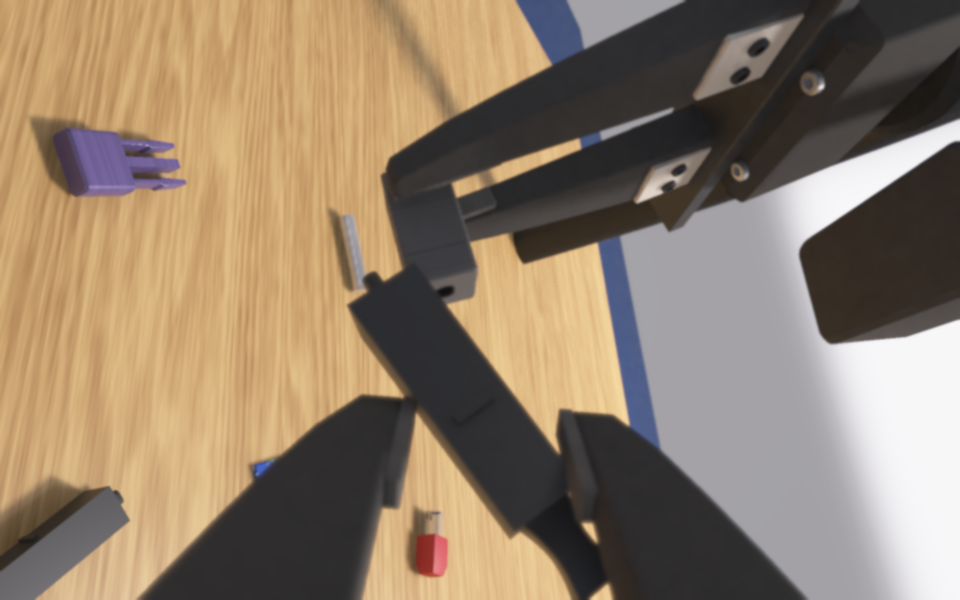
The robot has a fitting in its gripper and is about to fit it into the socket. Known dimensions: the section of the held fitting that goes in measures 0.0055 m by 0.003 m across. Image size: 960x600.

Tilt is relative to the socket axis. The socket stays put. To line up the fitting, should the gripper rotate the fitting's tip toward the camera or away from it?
Rotate the tip 5° toward the camera.
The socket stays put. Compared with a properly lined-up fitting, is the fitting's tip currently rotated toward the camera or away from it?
The tip is rotated 5° away from the camera.
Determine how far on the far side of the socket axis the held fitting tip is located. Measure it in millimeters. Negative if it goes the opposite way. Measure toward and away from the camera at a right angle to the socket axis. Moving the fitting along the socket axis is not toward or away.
-17.7
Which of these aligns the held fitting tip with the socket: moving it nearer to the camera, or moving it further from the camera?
Further
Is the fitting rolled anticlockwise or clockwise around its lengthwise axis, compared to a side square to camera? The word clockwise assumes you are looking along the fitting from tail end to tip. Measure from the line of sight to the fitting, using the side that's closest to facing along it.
Clockwise
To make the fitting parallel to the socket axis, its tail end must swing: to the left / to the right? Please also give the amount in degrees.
Left, 21 deg
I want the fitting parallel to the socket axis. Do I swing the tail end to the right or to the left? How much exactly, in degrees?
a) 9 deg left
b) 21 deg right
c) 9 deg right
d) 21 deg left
d
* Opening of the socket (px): [444, 292]
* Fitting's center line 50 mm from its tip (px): [554, 527]
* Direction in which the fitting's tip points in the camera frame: [-0.59, -0.73, 0.33]
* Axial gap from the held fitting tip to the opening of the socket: 0.8 mm
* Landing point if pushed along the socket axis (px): [369, 276]
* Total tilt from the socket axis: 21 deg
